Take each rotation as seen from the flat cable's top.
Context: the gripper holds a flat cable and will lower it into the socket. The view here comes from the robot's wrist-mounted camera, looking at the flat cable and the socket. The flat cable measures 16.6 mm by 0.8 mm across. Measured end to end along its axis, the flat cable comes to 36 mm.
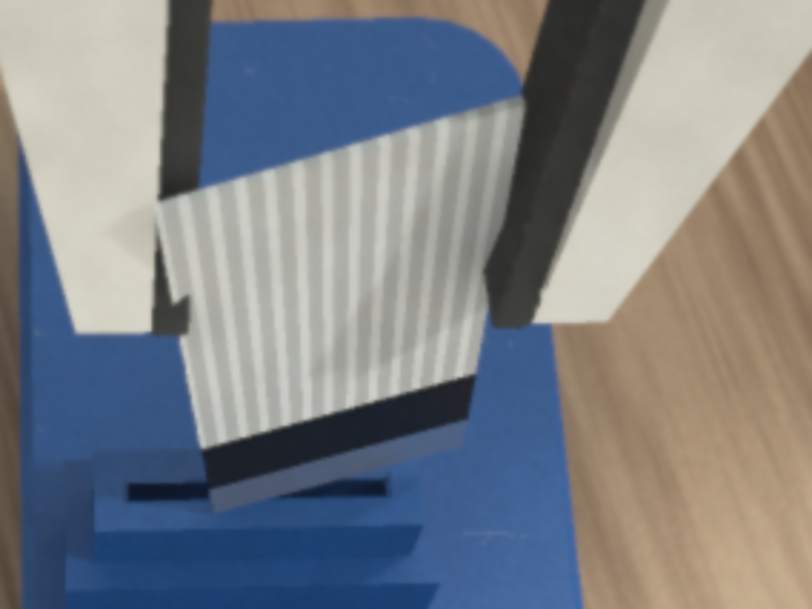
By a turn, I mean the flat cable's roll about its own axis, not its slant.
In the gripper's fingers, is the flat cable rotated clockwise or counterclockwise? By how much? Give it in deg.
Counterclockwise, 12°
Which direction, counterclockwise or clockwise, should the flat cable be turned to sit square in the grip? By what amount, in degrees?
Clockwise, 12°
